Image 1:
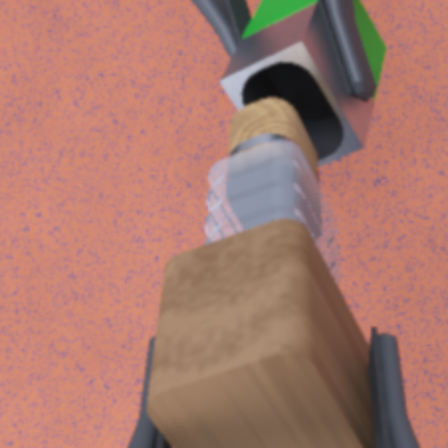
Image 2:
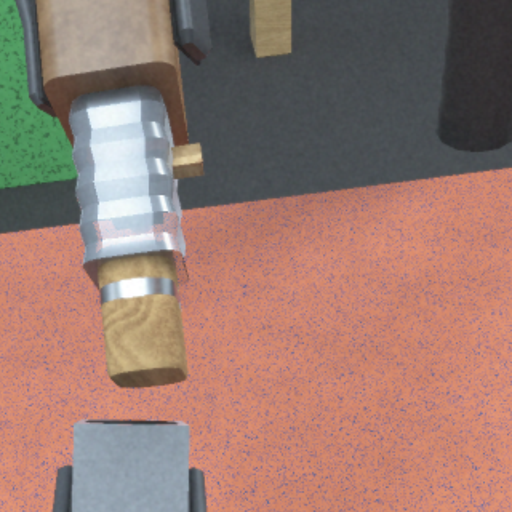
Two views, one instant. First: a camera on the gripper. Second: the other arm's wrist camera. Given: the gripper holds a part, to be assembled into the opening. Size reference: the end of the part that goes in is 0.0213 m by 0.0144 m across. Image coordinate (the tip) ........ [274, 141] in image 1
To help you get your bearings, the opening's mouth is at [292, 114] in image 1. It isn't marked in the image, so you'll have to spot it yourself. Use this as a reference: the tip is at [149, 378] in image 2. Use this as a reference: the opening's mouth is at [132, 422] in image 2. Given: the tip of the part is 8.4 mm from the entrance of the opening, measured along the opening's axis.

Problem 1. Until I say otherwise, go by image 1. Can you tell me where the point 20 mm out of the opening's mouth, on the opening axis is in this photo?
[275, 162]
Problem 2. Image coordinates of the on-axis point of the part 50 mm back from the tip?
[275, 305]
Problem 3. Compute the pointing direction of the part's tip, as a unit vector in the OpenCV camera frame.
[-0.03, -0.62, 0.78]
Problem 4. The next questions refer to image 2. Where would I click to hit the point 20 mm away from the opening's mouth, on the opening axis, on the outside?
[134, 317]
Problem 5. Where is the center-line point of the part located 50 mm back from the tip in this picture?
[124, 135]
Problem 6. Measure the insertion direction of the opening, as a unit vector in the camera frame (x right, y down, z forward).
[-0.02, 1.00, -0.01]
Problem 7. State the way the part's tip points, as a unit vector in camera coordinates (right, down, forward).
[0.10, 0.98, -0.16]
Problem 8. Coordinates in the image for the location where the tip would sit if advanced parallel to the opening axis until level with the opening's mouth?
[148, 422]
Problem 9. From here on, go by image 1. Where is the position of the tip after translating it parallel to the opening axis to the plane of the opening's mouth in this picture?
[281, 122]
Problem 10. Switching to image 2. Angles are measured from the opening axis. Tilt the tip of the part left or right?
Left
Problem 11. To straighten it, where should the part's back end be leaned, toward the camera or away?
It should be leaned toward the camera.
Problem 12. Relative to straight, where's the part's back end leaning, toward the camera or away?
It's leaning away from the camera.
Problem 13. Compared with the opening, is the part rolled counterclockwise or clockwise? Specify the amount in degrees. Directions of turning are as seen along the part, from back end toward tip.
Clockwise, 8°
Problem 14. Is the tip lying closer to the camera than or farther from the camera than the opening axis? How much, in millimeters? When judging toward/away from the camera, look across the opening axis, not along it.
Farther, 0.6 mm
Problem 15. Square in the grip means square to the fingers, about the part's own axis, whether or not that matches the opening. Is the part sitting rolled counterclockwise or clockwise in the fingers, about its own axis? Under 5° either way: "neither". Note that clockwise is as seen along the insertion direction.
Counterclockwise
